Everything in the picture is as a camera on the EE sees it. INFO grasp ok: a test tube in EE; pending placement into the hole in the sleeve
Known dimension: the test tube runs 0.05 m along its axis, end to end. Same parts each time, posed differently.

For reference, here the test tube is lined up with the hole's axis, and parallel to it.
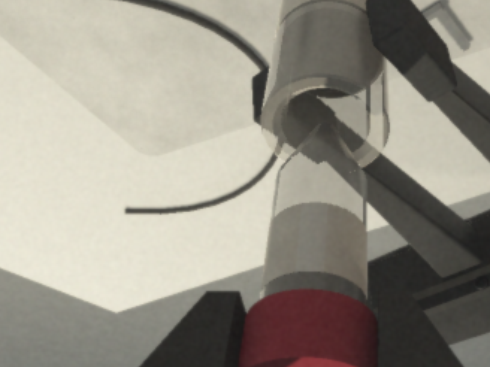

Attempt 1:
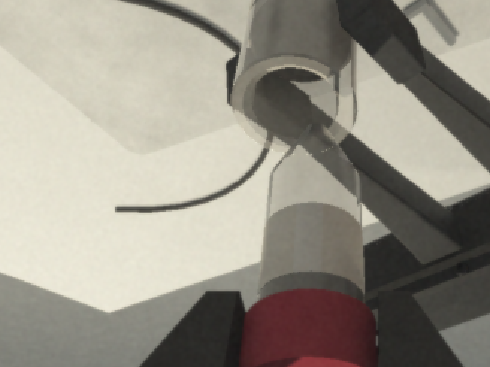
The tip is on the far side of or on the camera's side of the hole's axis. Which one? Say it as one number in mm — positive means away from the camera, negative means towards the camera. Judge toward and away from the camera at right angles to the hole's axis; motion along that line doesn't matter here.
0.0
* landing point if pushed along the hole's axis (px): (317, 112)
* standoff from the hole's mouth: 5.3 mm

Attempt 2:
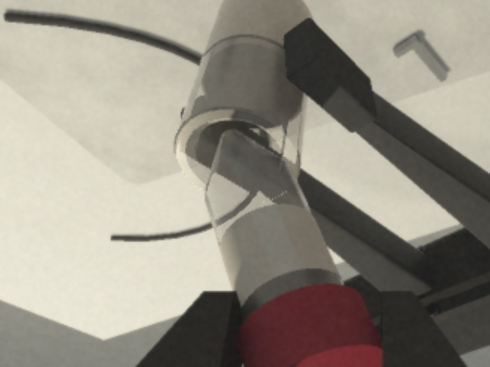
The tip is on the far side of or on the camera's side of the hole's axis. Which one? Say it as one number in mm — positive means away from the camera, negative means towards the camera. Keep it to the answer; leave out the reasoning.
-5.8
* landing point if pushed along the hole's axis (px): (232, 133)
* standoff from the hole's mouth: 1.1 mm

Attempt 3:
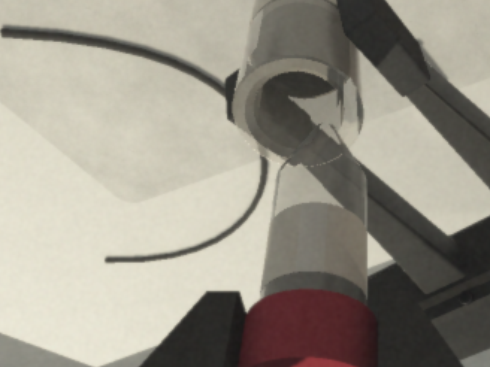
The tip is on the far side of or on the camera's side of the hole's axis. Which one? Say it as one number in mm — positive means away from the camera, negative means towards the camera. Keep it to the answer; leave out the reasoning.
1.9
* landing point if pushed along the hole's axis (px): (325, 127)
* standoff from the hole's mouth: 1.0 mm

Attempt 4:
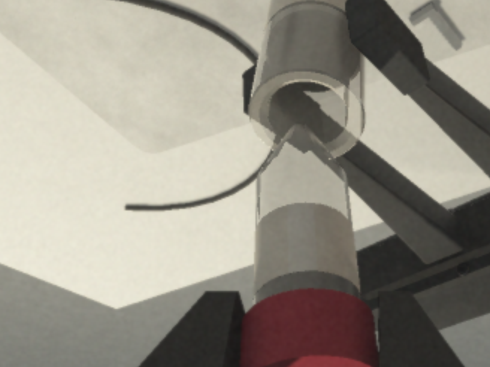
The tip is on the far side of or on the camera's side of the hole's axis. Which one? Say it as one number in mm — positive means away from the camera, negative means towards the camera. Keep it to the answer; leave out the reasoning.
-5.8
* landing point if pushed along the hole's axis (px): (304, 95)
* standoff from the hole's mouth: 10.7 mm

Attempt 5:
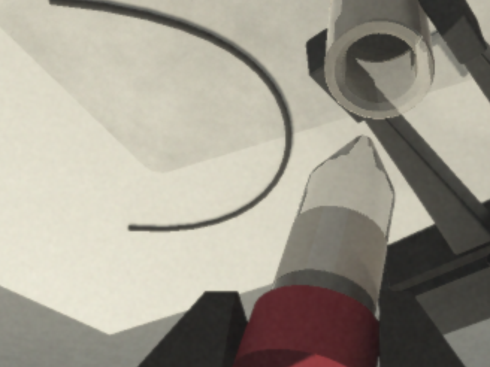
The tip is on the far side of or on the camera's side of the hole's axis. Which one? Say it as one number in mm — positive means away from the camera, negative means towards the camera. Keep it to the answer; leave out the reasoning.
0.2
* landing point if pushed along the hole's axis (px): (363, 74)
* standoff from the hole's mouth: 23.9 mm

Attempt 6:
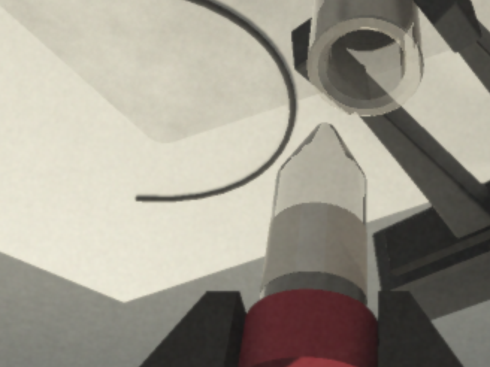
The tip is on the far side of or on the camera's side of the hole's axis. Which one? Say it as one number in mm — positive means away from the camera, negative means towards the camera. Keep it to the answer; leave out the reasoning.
0.7
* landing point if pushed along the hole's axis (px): (329, 71)
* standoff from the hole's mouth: 17.9 mm

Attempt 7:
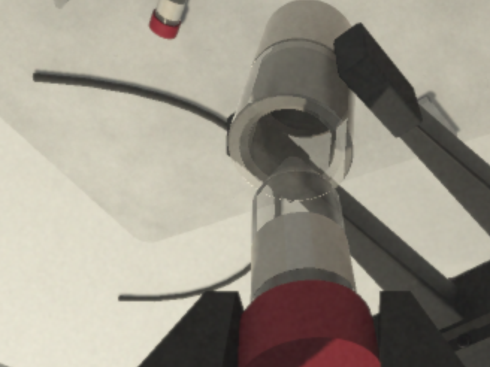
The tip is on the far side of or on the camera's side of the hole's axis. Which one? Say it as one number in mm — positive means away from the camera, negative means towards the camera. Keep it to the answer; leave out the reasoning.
2.5
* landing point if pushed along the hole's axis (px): (293, 163)
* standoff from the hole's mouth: 0.4 mm
